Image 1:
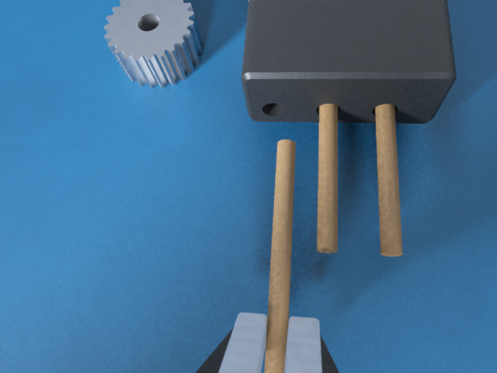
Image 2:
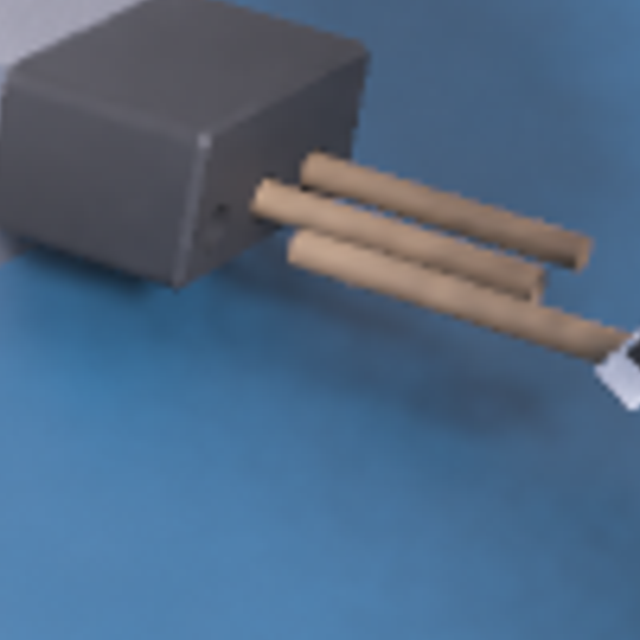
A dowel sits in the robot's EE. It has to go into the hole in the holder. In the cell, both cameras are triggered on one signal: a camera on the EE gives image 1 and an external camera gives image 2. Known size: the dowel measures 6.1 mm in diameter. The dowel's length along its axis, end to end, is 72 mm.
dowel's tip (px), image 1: (286, 143)
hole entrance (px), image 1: (273, 109)
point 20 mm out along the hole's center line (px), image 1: (270, 162)
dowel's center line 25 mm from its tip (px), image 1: (283, 215)
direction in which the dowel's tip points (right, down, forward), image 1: [0.08, -0.93, 0.36]
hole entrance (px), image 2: (214, 227)
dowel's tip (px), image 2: (297, 247)
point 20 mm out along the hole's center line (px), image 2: (328, 264)
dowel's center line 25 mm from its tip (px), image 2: (442, 293)
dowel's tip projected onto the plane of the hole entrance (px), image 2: (227, 224)
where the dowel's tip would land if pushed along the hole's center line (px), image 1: (288, 111)

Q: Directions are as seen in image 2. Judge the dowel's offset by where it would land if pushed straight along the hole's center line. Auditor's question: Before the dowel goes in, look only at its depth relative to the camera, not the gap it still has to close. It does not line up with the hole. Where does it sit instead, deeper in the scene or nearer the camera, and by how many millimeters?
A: Deeper in the scene, 4.8 mm

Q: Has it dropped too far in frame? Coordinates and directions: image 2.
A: No

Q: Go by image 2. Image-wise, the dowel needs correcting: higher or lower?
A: Lower
